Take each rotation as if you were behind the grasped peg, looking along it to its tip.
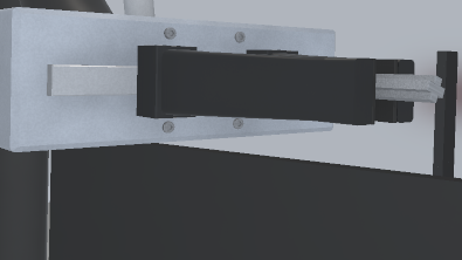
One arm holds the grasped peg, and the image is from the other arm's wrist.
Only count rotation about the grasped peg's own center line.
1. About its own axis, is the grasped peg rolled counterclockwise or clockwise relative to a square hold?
counterclockwise
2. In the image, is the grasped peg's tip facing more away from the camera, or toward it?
toward
